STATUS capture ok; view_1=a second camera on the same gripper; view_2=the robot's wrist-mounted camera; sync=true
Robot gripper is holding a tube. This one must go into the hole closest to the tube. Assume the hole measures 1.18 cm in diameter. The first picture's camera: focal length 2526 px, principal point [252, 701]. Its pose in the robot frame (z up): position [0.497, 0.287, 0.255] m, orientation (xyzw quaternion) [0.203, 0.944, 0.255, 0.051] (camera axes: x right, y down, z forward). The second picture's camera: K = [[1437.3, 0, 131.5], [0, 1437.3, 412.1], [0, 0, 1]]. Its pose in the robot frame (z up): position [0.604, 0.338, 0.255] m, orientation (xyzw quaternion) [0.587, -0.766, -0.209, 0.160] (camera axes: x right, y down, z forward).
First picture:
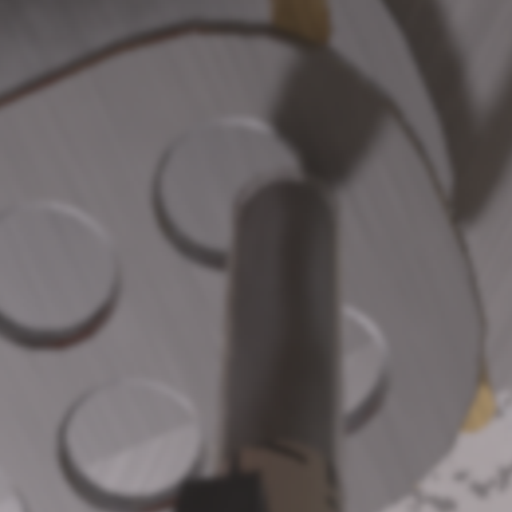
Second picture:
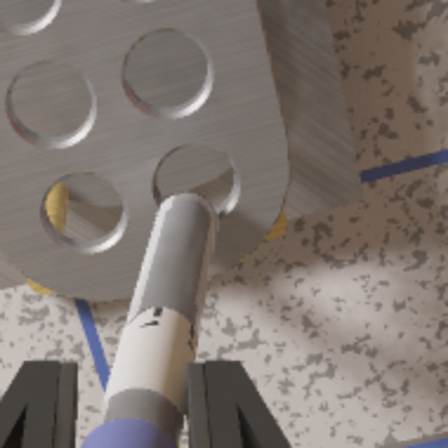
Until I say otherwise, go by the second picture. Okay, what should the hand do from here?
Tilt the tube's tail end 6 degrees right and 4 degrees away from the camera, pivoting on its tip. Shift the tube 2 mm right and 4 mm towards the camera. Then slide it straight in.
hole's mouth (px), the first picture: [231, 196]
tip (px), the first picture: [286, 214]
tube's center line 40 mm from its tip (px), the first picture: [278, 476]
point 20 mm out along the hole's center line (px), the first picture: [231, 283]
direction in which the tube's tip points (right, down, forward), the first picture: [0.03, -0.60, 0.80]
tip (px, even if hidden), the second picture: [187, 220]
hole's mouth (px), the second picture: [196, 185]
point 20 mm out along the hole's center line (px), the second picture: [202, 239]
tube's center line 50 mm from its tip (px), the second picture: [153, 367]
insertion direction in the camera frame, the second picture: [0.00, -0.51, 0.86]
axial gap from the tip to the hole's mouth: 3 mm
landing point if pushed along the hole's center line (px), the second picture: [187, 212]
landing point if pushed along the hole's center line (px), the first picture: [285, 202]

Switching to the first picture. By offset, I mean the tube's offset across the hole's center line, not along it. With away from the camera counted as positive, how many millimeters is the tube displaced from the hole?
1 mm

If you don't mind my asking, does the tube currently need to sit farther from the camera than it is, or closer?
closer

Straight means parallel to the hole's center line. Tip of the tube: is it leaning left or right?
Right.

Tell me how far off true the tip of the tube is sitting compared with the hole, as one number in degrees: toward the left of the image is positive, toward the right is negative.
-2°
